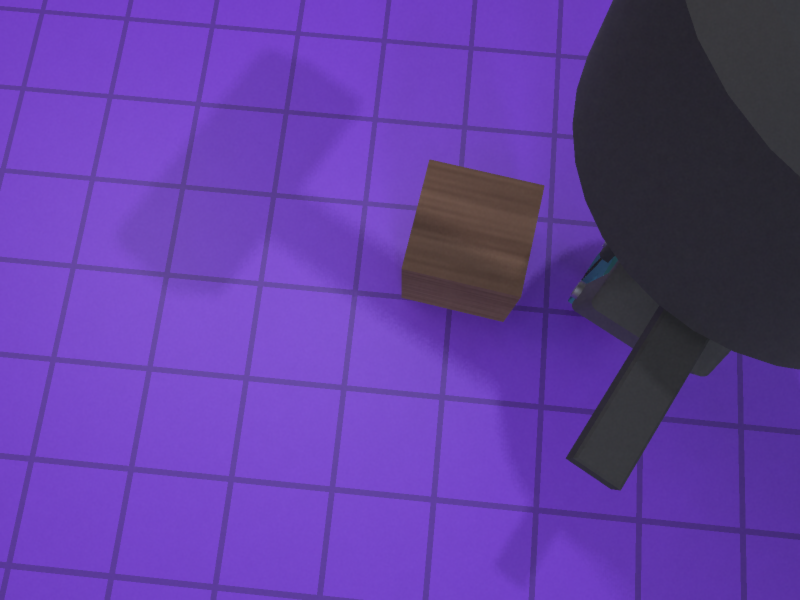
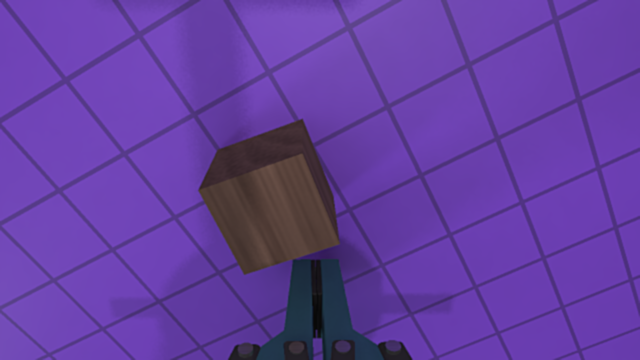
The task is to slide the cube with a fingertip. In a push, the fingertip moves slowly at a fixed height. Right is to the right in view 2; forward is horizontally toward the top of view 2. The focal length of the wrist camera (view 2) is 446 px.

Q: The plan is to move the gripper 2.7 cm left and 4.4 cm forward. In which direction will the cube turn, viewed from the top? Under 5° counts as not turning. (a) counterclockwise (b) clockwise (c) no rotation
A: b

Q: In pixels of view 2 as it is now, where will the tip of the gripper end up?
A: (241, 185)

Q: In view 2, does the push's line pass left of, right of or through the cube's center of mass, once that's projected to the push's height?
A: Left of it

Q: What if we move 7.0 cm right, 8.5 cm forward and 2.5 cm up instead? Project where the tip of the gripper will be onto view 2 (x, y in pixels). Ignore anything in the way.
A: (564, 88)

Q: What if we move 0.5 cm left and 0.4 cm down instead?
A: (303, 275)

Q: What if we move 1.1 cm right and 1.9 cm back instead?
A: (340, 316)

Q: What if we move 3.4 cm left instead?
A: (231, 282)

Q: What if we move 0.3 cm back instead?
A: (315, 286)
